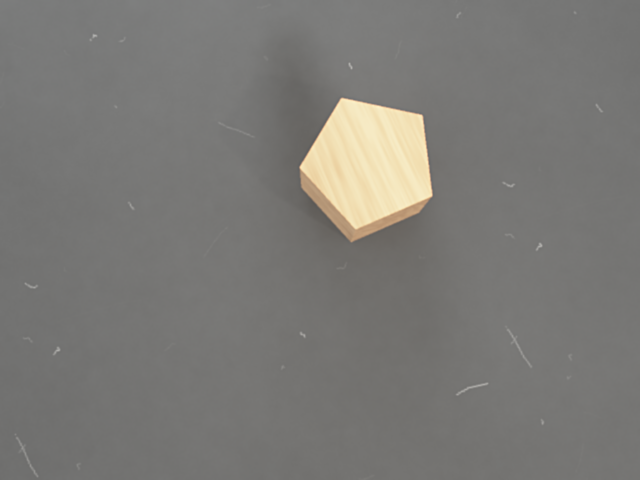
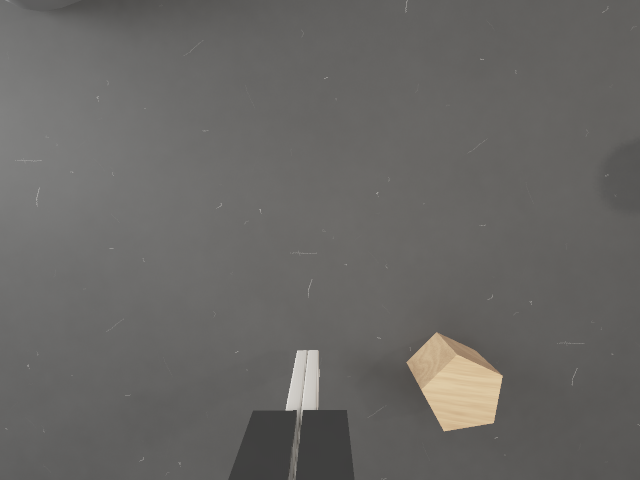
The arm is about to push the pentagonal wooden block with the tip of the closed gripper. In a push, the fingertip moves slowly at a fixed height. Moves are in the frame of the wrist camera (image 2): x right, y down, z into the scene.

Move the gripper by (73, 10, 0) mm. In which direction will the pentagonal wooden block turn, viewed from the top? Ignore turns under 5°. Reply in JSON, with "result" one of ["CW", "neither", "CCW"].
{"result": "neither"}

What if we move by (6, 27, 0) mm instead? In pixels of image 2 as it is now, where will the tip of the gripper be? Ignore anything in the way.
(319, 411)

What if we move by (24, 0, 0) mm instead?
(353, 361)
